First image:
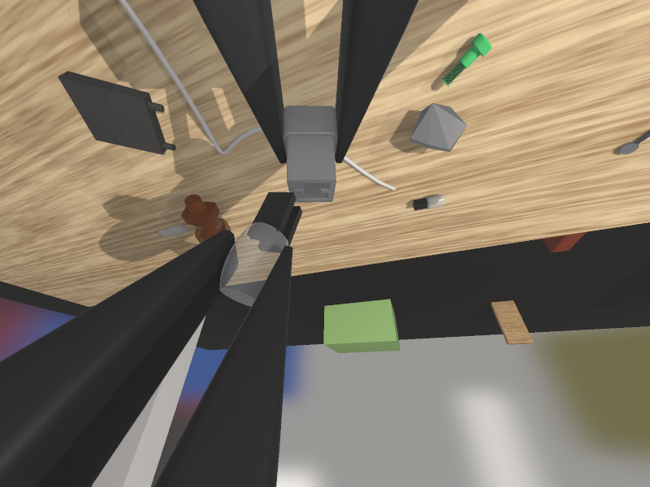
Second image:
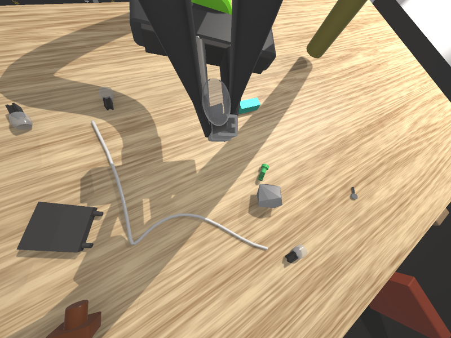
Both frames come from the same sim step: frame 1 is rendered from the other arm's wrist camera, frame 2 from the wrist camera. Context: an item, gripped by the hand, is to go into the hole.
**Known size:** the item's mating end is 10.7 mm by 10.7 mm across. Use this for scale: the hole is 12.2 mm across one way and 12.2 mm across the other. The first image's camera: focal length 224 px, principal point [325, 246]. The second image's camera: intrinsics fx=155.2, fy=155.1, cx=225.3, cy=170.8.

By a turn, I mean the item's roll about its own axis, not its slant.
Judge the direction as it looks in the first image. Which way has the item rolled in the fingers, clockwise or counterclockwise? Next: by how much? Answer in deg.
18° counterclockwise

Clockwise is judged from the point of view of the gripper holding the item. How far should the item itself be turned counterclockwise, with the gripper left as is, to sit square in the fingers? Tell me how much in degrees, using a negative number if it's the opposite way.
-18

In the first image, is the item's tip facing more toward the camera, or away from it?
Away

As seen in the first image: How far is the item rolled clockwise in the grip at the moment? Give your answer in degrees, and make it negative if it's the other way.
-18
